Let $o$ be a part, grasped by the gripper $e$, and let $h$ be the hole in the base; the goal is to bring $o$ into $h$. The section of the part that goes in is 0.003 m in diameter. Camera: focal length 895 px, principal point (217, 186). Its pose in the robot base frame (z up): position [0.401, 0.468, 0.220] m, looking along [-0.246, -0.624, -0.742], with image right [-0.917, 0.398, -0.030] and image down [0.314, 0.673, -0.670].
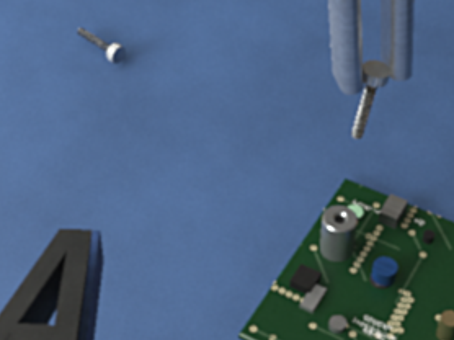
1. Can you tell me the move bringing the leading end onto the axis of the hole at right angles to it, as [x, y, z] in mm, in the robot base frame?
[-0.1, -3.8, 0.0]
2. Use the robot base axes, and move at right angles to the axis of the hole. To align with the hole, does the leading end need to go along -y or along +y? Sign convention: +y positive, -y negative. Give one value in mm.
-3.8
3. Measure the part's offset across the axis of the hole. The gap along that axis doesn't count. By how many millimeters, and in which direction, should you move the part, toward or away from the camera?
3.2 mm away from the camera
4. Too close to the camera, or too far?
Too close.
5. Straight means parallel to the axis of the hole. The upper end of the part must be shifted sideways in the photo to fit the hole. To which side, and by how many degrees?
Left, 7°
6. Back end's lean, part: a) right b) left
a
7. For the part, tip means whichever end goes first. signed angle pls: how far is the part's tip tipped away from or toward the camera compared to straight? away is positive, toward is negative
-3°
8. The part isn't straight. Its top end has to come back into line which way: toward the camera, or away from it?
toward
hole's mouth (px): (340, 217)
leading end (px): (357, 135)
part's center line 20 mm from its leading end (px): (374, 75)
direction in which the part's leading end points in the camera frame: [-0.10, 0.69, 0.72]
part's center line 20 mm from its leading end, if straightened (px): (364, 77)
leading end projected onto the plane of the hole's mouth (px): (346, 227)
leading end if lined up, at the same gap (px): (350, 126)
